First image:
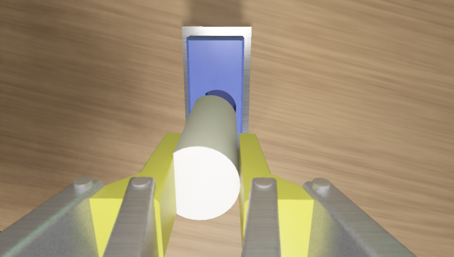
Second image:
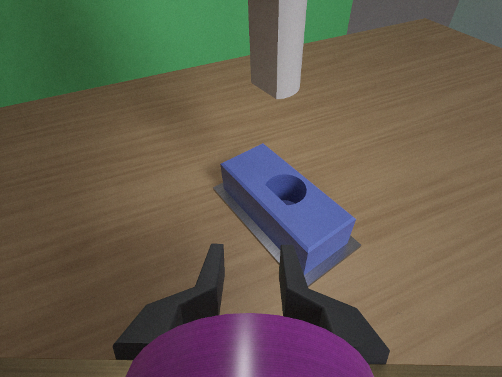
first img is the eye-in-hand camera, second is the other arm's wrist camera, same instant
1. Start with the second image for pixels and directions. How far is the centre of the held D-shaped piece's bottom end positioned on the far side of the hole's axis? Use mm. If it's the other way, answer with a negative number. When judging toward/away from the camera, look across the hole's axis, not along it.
10.0

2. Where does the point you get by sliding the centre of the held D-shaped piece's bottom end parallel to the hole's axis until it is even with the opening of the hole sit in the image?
[272, 178]

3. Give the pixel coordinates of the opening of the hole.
[285, 189]

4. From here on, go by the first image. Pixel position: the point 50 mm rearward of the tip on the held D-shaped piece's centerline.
[203, 158]

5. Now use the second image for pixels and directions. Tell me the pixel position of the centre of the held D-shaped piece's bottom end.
[274, 86]

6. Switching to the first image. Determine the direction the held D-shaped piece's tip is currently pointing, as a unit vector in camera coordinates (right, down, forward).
[0.01, -0.33, 0.94]

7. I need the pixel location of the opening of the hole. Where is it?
[216, 108]

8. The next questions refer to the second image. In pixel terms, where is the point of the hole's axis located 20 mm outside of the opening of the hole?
[287, 168]

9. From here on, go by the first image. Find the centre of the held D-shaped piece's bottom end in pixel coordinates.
[210, 120]

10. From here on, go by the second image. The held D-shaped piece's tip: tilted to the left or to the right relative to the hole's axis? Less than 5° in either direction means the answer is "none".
none

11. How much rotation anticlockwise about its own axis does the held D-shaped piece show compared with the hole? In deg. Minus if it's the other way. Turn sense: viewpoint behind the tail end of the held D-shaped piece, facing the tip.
0

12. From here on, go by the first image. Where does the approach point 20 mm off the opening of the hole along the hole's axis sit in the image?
[216, 116]

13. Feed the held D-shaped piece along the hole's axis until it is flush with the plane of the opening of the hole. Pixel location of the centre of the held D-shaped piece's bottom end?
[215, 90]

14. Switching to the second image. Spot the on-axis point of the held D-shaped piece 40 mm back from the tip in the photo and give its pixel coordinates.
[276, 4]
